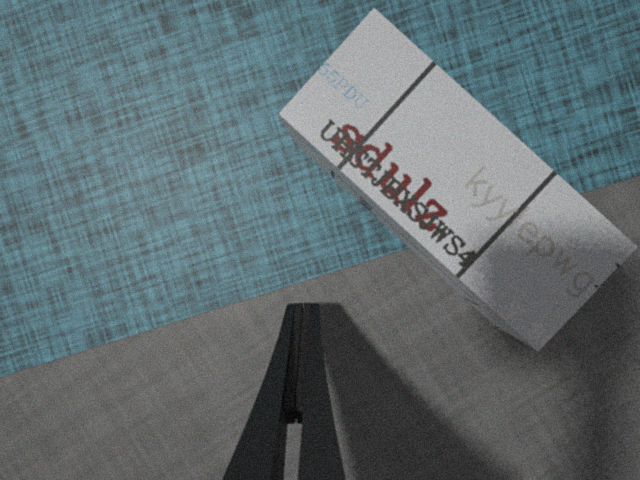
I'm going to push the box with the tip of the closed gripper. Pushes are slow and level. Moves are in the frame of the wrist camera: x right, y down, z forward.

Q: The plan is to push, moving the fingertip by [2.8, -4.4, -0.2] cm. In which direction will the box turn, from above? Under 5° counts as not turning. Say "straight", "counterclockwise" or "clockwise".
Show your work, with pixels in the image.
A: The push goes from [303, 309] to [403, 153].
In the image, it goes mostly up.
The center of mass is at [440, 186].
The push's line passes left of the center of mass.
Pushing up, left of the center of mass, turns it clockwise.
Answer: clockwise

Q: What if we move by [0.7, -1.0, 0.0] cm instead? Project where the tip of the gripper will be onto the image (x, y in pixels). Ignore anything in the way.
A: [327, 273]

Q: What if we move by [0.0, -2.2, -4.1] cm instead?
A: [296, 228]

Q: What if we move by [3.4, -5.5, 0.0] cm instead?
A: [423, 118]

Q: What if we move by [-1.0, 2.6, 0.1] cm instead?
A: [269, 399]
